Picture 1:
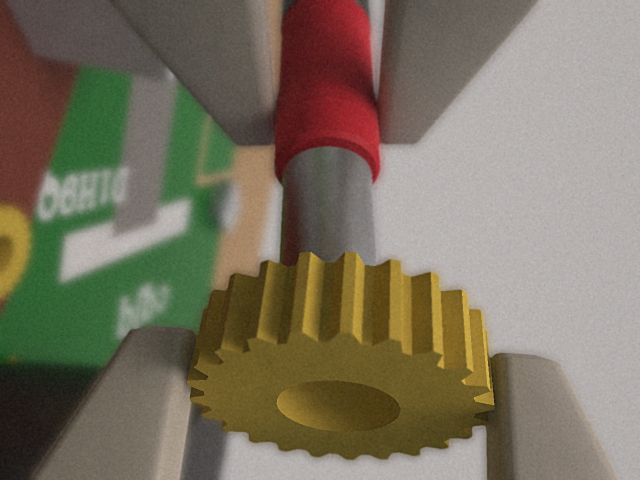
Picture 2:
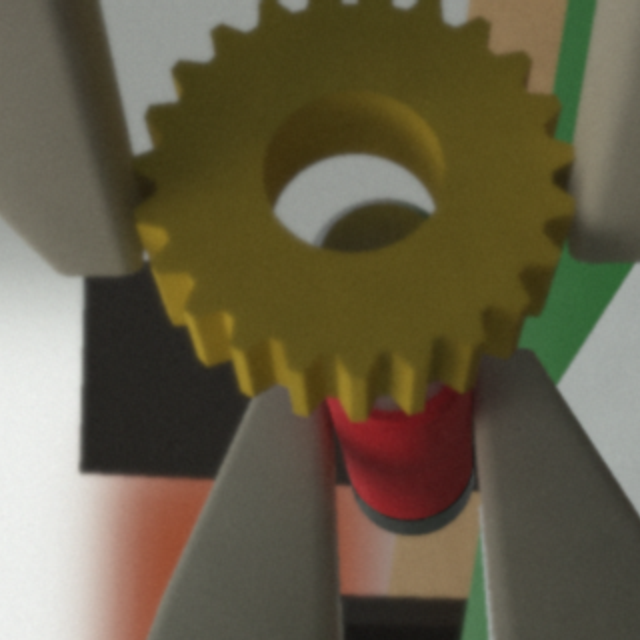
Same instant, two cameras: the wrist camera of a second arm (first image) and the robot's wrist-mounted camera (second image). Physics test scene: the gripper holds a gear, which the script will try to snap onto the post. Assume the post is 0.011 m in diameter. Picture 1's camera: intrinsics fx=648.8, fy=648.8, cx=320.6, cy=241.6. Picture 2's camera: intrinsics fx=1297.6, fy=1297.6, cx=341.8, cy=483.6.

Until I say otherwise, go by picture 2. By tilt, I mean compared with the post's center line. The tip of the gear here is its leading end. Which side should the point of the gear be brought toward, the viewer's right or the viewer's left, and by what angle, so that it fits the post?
The viewer's right, 4°

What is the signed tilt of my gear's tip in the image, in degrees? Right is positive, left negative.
-4°

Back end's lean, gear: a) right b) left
a

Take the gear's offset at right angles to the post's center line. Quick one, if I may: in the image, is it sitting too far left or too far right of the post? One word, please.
left
